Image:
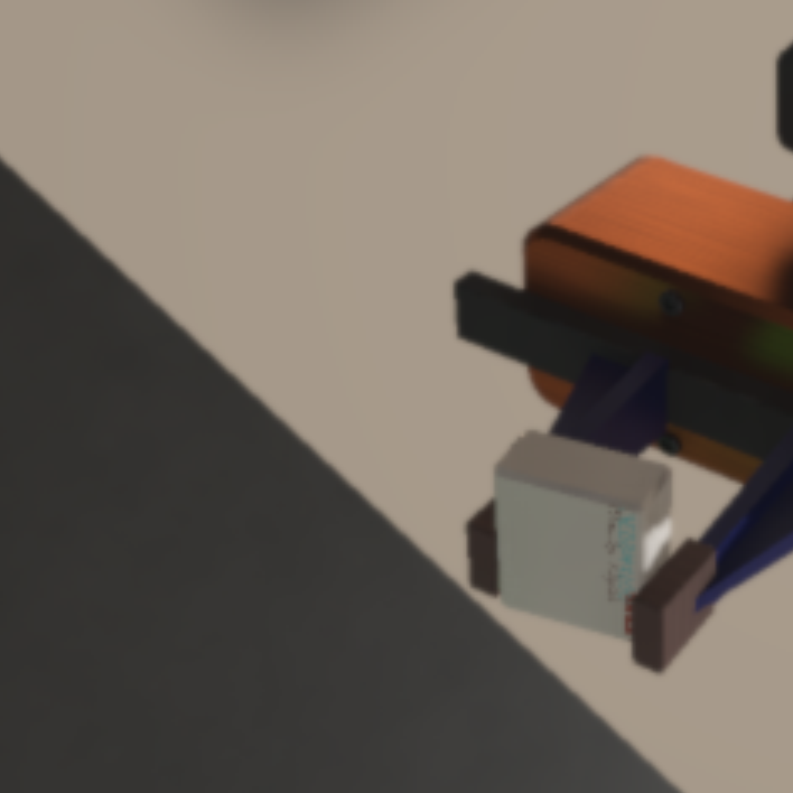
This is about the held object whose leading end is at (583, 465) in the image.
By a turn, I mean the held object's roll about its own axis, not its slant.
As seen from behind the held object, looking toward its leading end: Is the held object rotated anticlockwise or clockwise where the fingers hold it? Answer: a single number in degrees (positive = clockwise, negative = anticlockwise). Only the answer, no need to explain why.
10.2

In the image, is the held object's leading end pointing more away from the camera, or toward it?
Toward
